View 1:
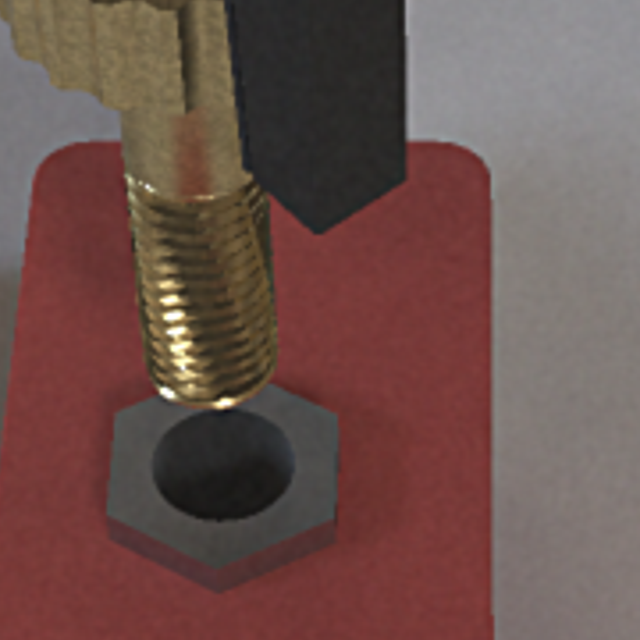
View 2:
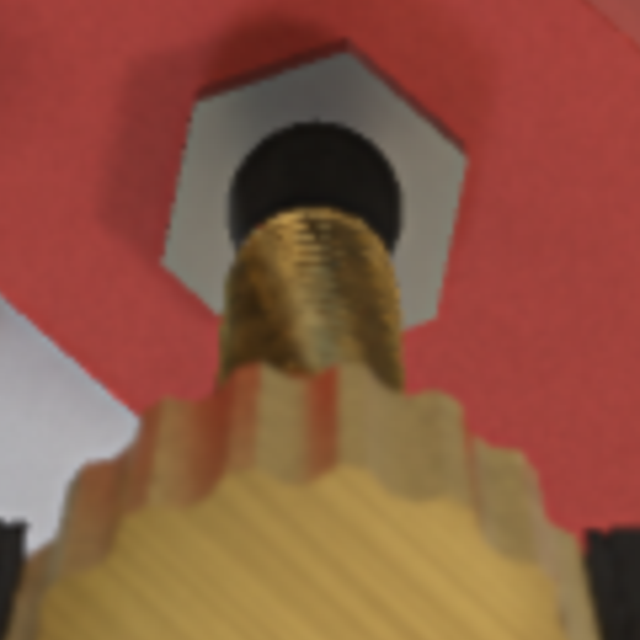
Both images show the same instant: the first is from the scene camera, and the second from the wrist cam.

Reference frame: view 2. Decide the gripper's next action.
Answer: It's lined up and straight, so push it straight in.
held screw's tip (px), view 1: (211, 361)
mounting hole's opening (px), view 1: (223, 464)
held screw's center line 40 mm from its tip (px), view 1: (184, 35)
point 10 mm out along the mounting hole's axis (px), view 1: (217, 394)
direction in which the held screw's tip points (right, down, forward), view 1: [0.10, 0.68, 0.73]
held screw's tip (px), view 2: (312, 292)
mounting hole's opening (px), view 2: (314, 211)
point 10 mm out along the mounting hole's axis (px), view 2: (314, 262)
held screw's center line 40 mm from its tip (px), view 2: (306, 600)
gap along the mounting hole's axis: 14.6 mm
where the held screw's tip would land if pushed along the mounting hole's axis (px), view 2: (313, 214)
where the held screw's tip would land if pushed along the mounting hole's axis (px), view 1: (220, 465)
